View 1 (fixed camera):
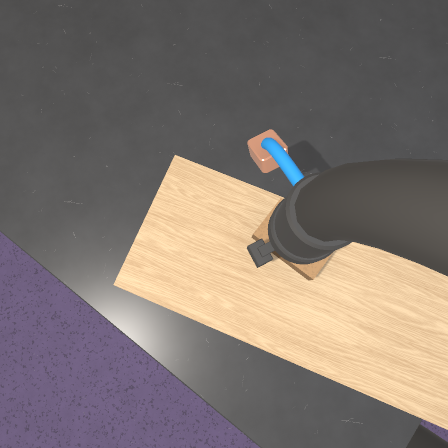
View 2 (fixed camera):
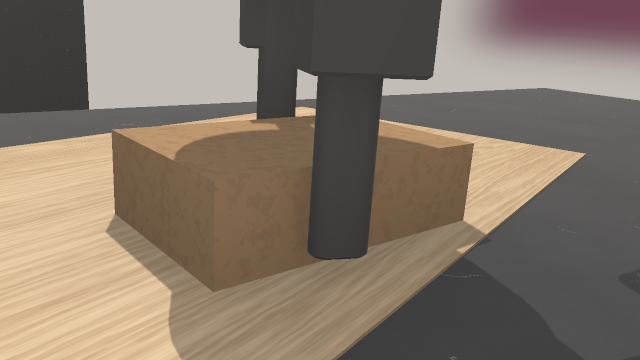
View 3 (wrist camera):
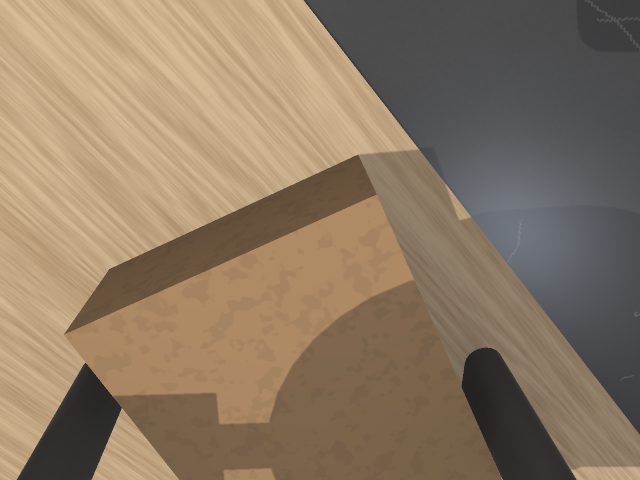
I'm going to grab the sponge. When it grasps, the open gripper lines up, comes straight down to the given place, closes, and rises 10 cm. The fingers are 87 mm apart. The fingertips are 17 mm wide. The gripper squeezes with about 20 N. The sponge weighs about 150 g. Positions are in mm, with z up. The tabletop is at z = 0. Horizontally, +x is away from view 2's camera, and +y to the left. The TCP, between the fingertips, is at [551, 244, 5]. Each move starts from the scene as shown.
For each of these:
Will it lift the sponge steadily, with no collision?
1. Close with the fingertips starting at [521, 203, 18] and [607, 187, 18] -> No
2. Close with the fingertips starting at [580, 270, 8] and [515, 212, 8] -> Yes
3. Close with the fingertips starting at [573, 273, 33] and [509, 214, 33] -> No
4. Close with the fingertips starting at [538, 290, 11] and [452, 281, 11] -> No
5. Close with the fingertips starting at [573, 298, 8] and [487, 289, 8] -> No
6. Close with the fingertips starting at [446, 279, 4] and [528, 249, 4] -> No
